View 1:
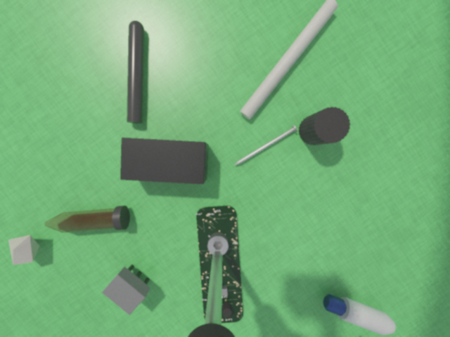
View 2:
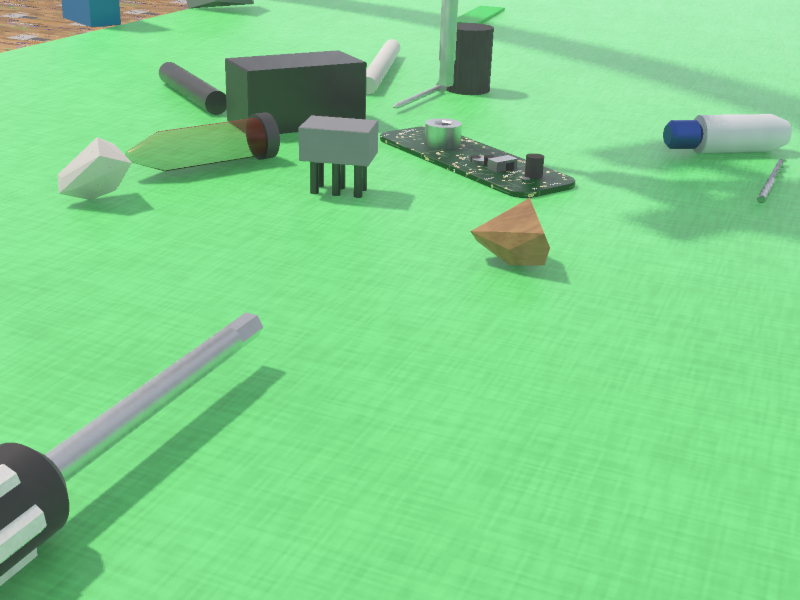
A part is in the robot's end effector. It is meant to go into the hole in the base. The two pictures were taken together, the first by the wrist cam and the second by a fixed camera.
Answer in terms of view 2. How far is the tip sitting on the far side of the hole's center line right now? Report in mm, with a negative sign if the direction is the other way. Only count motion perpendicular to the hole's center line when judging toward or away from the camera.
0.1
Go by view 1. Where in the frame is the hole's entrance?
(217, 246)
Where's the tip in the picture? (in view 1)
(217, 254)
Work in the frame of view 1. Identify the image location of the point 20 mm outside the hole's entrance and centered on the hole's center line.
(217, 257)
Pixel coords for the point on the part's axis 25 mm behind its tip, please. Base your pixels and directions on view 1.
(216, 273)
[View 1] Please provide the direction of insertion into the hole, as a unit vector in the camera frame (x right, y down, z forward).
[0.00, -0.06, 1.00]
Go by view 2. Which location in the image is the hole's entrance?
(443, 122)
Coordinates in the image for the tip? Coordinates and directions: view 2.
(445, 85)
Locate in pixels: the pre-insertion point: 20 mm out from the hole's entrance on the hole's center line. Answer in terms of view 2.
(446, 74)
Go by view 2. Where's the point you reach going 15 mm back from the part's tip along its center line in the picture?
(447, 47)
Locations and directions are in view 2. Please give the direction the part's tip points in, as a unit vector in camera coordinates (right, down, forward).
[-0.03, 0.91, 0.41]
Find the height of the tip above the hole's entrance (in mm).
15.6 mm
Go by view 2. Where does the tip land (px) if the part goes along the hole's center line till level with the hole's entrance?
(443, 122)
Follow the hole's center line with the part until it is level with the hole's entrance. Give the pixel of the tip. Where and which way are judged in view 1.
(218, 246)
